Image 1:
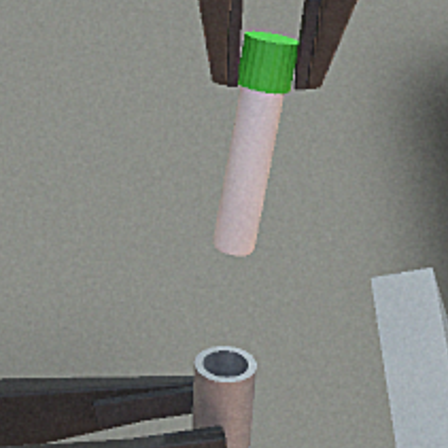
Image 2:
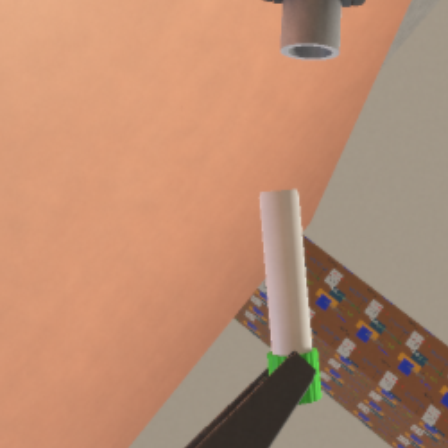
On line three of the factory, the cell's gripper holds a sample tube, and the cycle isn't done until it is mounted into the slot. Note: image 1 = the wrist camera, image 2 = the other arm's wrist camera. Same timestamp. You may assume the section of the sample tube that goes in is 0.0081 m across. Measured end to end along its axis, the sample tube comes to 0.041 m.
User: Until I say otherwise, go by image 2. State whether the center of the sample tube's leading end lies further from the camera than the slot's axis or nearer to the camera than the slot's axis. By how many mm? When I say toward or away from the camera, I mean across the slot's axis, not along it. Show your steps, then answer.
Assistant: Image 2: tip at (278, 190), slot at (309, 52)
Image 1: tip at (232, 248), slot at (225, 363)
Let g be the gap along the axis, d the offset away from image 2's camera, and s the offset to the right in image 2
s ≈ -5.3 mm
In image 2 it looks 28.7 mm out along the axis: 0.96 g + 0.28 d = 28.7
In image 1 it looks 0.1 mm across the axis (right is positive): 1.0 d - 0.07 s = 0.1
Solving: g = 30.0 mm, d = -0.3 mm
Answer: nearer, 0.3 mm
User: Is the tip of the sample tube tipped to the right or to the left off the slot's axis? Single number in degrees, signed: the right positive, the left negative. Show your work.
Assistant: Tip at (278, 190)
30 mm back along its center line: (291, 341)
If it were straight, that would be at (271, 343)
The difference has a component of 20.0 px to the right
At about 5.04 px/mm, that's 20.0 / 5.04 = 4.0 mm
Its back end leans asin(4.0 / 30) = 8° that way, so its tip points to the left
Answer: -8
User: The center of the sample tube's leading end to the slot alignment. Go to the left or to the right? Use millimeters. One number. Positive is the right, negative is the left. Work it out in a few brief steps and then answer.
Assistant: Tip at (278, 190), slot at (309, 52)
Gap along the axis ≈ 29.9 mm
Pushed straight in, it lands at (285, 50)
Its miss has a component of 24.7 px to the left
Scale that way ≈ 4.67 px/mm
Offset = 24.7 / 4.67 = 5.3 mm
Answer: 5.3
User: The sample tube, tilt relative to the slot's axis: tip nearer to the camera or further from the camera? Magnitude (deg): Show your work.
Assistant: If it were straight, the sample tube would be seen about 83° from end-on
It's seen about 90° from end-on
Its back end leans 90 - 83 = 7° further from the camera, so its tip points nearer to the camera
Answer: nearer, 7 deg
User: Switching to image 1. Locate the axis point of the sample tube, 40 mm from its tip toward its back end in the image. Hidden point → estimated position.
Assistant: (271, 44)
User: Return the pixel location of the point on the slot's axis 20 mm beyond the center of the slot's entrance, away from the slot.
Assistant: (230, 279)
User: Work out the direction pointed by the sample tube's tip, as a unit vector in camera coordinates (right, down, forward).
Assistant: [-0.17, 0.95, 0.25]
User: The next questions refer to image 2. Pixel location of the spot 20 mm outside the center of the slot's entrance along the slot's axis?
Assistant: (306, 144)
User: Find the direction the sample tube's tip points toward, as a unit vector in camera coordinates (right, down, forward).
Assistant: [-0.08, -0.99, 0.15]
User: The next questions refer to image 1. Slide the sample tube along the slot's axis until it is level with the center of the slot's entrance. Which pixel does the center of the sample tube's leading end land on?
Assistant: (225, 379)
